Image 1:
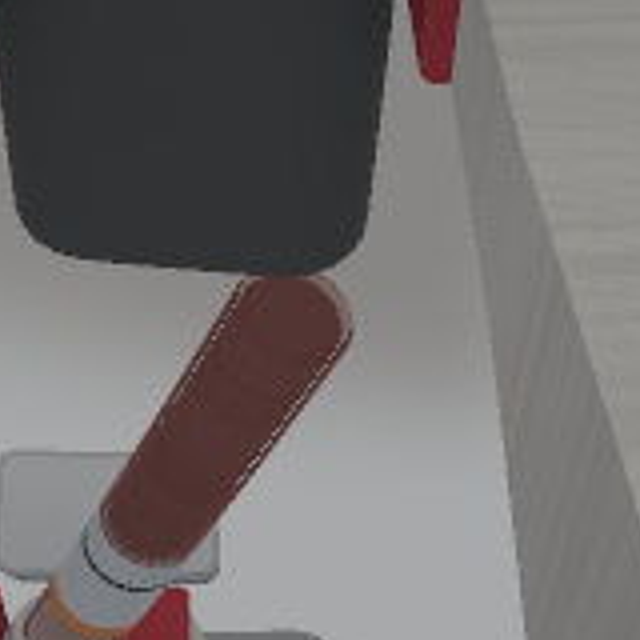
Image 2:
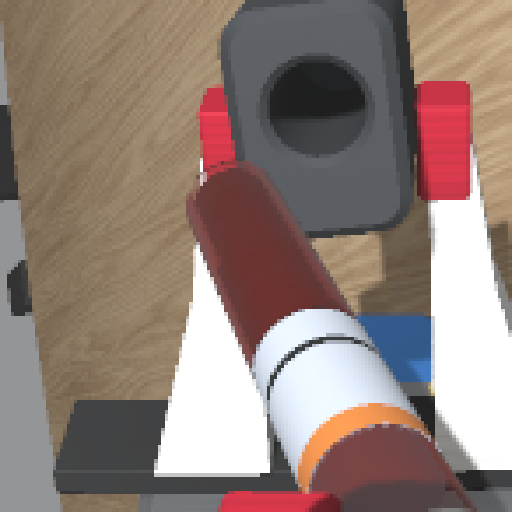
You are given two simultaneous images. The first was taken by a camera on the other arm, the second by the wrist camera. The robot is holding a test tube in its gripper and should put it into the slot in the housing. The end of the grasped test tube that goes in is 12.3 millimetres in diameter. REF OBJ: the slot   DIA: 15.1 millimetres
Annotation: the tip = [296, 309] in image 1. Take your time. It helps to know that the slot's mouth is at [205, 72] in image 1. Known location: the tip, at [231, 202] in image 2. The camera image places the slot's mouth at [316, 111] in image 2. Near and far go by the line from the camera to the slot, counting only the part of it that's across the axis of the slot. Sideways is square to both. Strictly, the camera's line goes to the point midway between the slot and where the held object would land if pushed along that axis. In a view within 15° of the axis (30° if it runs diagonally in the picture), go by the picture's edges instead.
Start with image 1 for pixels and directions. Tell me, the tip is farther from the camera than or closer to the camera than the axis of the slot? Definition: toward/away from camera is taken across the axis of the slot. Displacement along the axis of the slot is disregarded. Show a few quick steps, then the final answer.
Image 1: tip at [296, 309], slot at [205, 72]
Image 2: tip at [231, 202], slot at [316, 111]
Let g be the gap along the axis, d the offset away from image 1's camera, and s the offset to the right in image 1
s ≈ 8.8 mm
In image 1 it looks 23.2 mm out along the axis: 0.64 g - 0.77 d + 0.04 s = 23.2
In image 2 it looks 14.9 mm out along the axis: 0.26 g - 0.89 d + 0.38 s = 14.9
Solving: g = 31.0 mm, d = -3.9 mm
Answer: Closer
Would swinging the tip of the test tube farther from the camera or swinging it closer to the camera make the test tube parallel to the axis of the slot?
Closer
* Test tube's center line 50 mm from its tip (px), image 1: [149, 524]
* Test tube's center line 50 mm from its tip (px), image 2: [316, 368]
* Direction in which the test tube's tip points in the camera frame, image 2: [-0.32, -0.33, 0.89]
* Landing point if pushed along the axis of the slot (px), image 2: [260, 137]
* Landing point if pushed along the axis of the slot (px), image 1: [312, 110]
